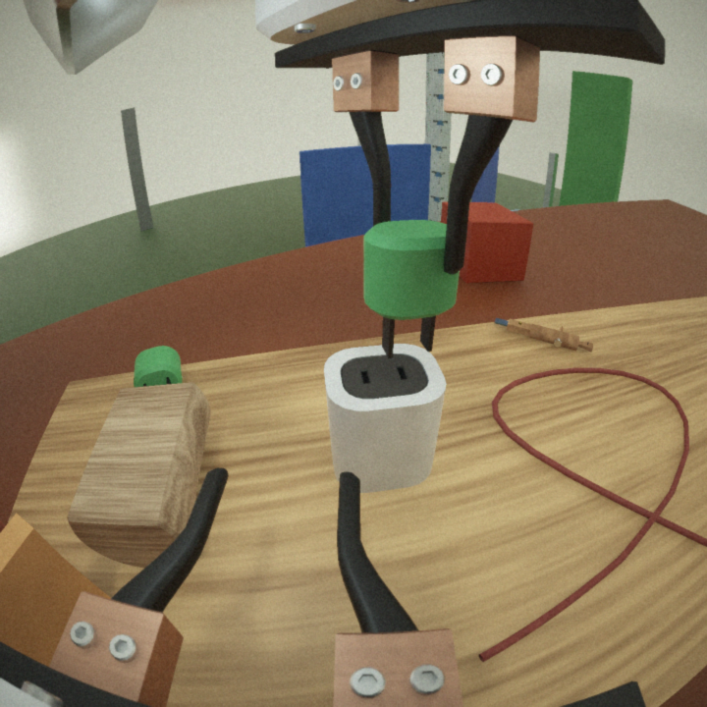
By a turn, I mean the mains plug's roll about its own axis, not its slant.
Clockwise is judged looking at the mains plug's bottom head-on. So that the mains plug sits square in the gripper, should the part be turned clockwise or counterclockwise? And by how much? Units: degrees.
23° clockwise

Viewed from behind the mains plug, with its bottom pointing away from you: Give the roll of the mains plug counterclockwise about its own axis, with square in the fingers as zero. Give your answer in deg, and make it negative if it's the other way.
-23

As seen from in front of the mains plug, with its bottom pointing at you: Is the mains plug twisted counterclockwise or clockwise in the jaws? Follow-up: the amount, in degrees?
23° counterclockwise

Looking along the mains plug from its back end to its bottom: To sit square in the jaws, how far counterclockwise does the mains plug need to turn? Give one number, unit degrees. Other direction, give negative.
23
